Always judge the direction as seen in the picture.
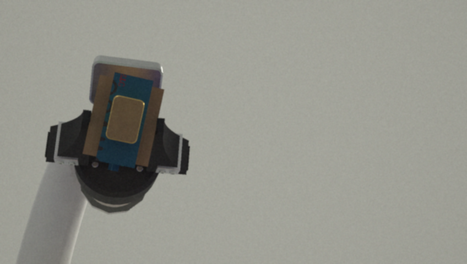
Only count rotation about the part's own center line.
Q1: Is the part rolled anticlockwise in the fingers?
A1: No
